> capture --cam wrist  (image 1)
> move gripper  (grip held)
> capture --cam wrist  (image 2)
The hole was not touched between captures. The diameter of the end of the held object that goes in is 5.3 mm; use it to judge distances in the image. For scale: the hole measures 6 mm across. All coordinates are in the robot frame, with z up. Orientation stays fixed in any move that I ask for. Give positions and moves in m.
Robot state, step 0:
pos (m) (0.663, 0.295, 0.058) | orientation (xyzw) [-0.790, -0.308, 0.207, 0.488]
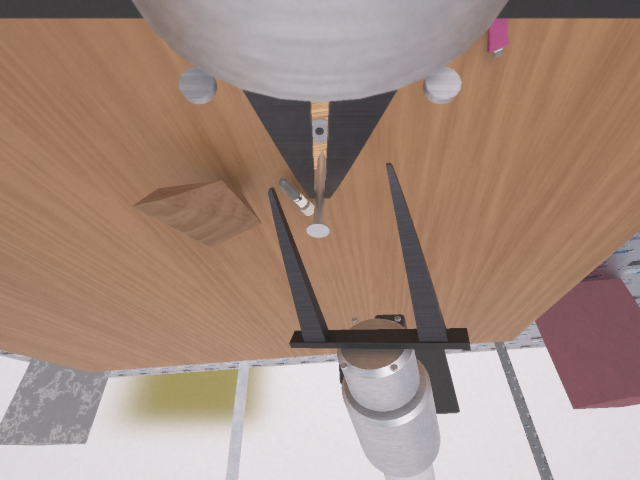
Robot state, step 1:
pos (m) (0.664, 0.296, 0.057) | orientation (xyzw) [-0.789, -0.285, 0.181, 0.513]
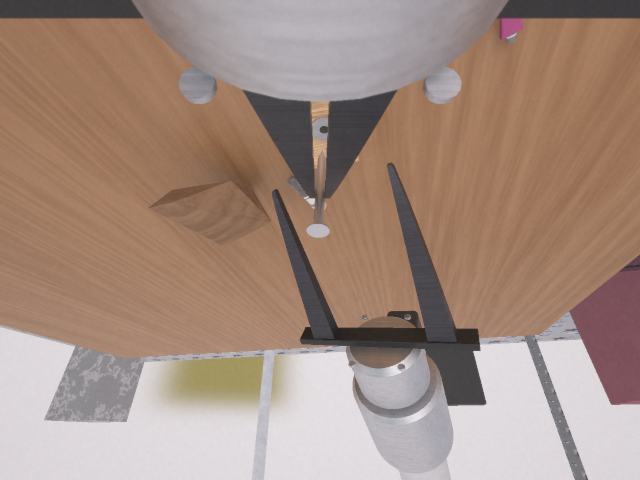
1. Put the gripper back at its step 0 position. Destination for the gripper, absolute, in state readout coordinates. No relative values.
(0.663, 0.295, 0.058)
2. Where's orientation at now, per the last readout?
[-0.789, -0.285, 0.181, 0.513]
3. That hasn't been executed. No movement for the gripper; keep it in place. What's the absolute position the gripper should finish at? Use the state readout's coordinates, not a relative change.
(0.664, 0.296, 0.057)
